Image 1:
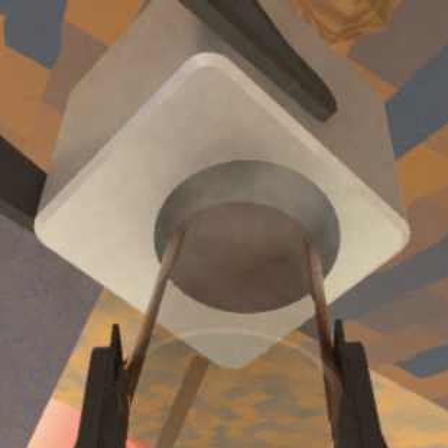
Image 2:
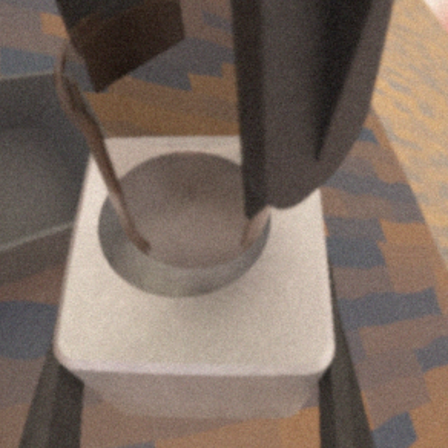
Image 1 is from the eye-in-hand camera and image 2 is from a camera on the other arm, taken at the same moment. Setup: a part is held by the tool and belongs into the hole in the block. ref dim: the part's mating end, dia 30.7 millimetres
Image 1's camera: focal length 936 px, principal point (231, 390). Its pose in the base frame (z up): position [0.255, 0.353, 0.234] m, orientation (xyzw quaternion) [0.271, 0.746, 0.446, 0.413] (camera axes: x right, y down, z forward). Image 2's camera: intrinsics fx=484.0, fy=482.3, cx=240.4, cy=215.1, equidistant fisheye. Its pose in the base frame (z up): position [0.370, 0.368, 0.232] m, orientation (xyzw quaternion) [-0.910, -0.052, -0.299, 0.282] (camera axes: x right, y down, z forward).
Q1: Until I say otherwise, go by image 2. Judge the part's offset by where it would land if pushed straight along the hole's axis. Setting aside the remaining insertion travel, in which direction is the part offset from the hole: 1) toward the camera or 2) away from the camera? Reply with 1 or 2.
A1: 2

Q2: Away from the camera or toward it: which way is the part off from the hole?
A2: away

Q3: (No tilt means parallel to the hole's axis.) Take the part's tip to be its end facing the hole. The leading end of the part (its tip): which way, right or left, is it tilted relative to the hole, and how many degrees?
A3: Left, 4.0°

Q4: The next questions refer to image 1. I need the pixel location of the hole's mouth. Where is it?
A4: (247, 242)

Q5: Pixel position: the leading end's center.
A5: (242, 265)

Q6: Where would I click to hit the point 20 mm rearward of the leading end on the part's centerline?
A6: (236, 336)

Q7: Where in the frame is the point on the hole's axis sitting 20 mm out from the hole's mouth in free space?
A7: (246, 307)

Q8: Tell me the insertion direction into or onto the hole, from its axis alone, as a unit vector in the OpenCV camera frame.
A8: [0.01, -0.71, 0.71]

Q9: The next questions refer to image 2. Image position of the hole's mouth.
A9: (182, 217)

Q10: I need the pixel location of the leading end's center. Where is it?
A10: (193, 201)

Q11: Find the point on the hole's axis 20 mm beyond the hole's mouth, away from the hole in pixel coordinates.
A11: (171, 156)

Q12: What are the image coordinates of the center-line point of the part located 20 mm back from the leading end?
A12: (192, 135)

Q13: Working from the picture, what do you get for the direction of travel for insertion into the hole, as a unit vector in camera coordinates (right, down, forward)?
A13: [0.00, 0.55, 0.84]

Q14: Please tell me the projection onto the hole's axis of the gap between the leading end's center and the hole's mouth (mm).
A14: 4.1

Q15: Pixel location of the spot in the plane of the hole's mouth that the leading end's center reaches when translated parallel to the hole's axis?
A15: (194, 212)

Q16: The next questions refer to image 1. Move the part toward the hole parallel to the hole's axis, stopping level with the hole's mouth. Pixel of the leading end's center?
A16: (242, 252)
